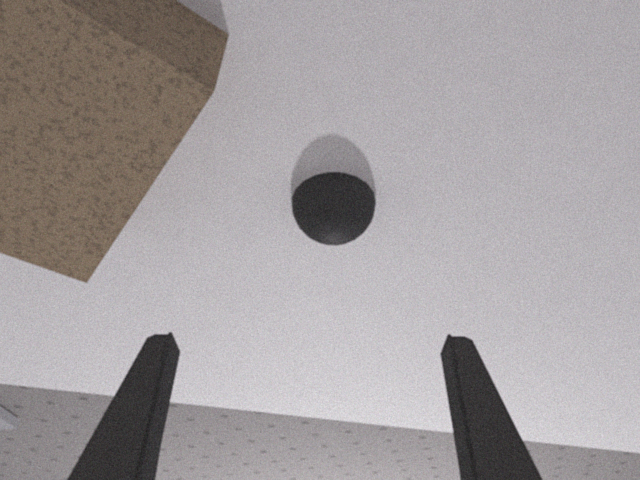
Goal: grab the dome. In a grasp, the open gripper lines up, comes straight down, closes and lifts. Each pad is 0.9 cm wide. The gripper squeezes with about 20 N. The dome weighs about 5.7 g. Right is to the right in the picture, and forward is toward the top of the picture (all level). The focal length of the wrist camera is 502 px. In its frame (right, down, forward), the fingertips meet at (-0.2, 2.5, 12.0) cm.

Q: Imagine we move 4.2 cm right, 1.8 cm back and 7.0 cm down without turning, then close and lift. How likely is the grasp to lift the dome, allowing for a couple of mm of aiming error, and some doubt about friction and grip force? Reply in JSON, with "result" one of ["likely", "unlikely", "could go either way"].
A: {"result": "unlikely"}
